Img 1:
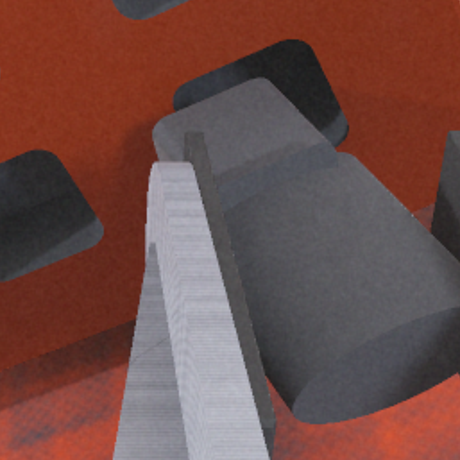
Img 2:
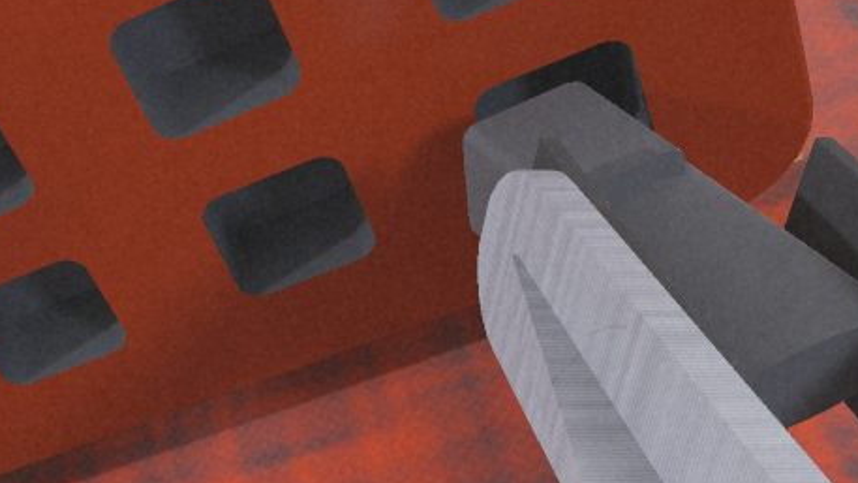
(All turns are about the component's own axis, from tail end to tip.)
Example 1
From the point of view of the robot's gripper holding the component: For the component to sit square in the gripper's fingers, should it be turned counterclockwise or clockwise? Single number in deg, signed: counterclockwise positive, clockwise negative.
-17.2
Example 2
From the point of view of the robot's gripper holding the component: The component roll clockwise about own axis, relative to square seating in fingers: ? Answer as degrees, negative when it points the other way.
-17.2
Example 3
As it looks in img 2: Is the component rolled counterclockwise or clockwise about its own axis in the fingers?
Counterclockwise
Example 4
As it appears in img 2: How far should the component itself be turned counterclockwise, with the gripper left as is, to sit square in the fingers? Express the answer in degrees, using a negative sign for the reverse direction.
-17.2
